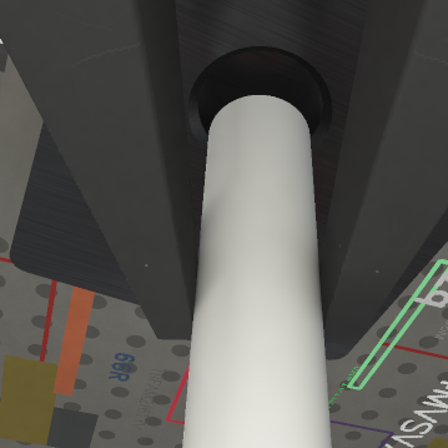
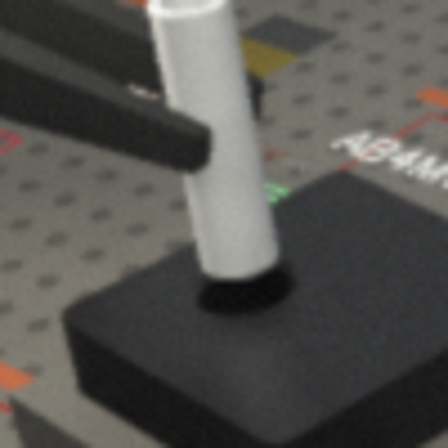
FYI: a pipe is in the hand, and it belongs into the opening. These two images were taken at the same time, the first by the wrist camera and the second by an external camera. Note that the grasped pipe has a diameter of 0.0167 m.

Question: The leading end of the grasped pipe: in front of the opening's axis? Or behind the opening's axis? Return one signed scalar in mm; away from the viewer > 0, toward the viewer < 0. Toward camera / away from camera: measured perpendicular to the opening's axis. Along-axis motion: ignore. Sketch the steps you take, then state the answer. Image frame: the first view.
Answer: The first view: tip at (259, 140), opening at (260, 114)
The second view: tip at (240, 257), opening at (245, 285)
Let g be the gap along the axis, d the offset away from the first view's camera, and s the offset to the right in the first view
s ≈ -0.1 mm
In the first view it looks 4.0 mm out along the axis: 0.55 g + 0.84 d = 4.0
In the second view it looks 6.1 mm out along the axis: 0.86 g - 0.3 d + 0.42 s = 6.1
Solving: g = 7.2 mm, d = 0.1 mm
Final answer: 0.1
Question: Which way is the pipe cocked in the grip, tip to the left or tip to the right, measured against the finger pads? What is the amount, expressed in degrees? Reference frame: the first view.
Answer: 0 degrees
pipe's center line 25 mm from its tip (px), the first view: (258, 245)
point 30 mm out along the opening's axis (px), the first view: (258, 234)
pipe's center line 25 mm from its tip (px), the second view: (220, 158)
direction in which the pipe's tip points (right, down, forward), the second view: [0.06, 0.87, 0.48]
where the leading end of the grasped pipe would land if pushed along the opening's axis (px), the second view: (245, 285)
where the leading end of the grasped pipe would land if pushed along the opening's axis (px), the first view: (259, 114)
